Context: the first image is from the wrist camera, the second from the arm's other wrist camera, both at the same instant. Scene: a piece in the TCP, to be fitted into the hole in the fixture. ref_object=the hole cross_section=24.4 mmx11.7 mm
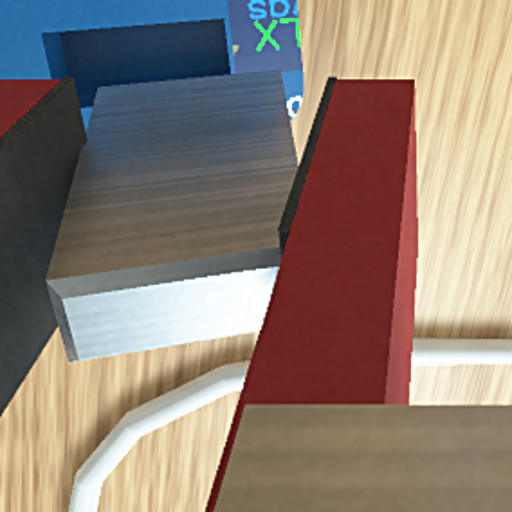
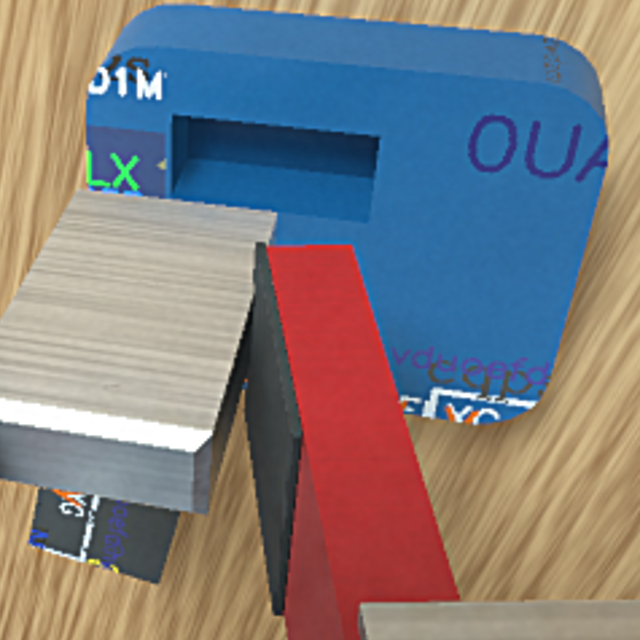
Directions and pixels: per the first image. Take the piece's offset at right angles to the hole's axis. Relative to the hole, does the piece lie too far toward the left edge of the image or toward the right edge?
It lies too far toward the right edge.

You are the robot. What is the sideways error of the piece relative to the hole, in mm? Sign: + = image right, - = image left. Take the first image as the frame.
+7.7 mm

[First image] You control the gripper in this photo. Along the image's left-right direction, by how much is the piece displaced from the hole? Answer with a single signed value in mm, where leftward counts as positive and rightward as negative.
-7.7 mm

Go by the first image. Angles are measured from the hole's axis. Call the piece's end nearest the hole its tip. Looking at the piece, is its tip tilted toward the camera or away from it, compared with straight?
toward

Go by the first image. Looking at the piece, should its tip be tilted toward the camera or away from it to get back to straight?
away
